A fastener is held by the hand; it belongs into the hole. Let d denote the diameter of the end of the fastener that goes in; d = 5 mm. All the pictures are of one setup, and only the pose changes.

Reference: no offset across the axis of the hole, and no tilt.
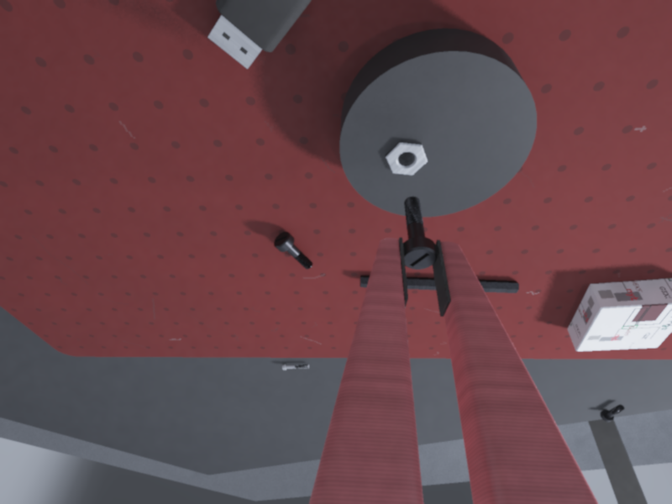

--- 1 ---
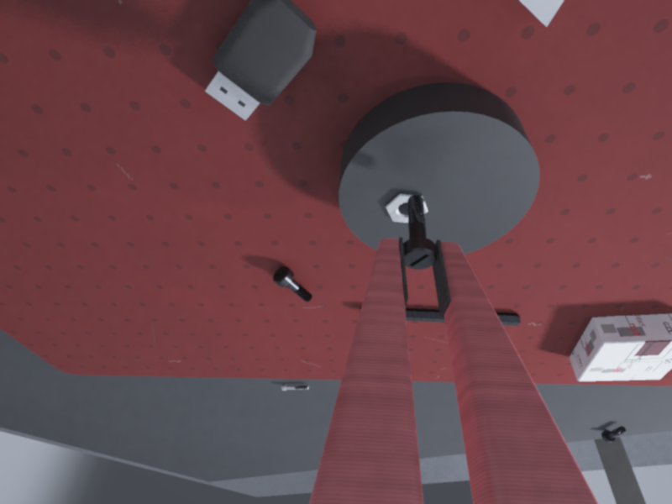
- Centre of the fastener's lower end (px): [415, 200]

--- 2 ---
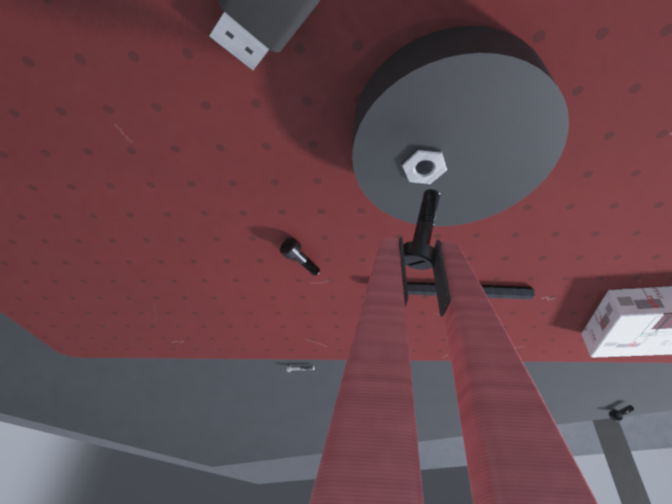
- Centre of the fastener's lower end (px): [432, 193]

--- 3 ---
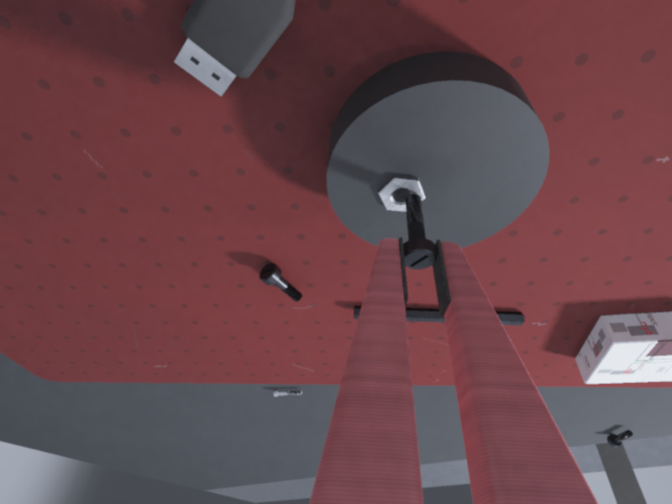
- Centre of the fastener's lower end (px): [413, 198]
